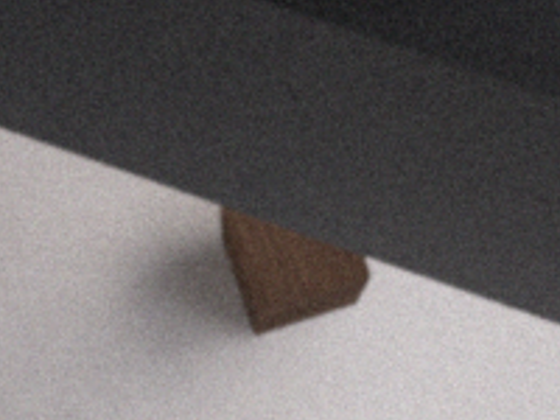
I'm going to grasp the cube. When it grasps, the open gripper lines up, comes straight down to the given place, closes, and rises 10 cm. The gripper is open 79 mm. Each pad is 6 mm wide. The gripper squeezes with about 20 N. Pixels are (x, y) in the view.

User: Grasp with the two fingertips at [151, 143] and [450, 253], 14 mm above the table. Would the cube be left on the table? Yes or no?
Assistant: Yes
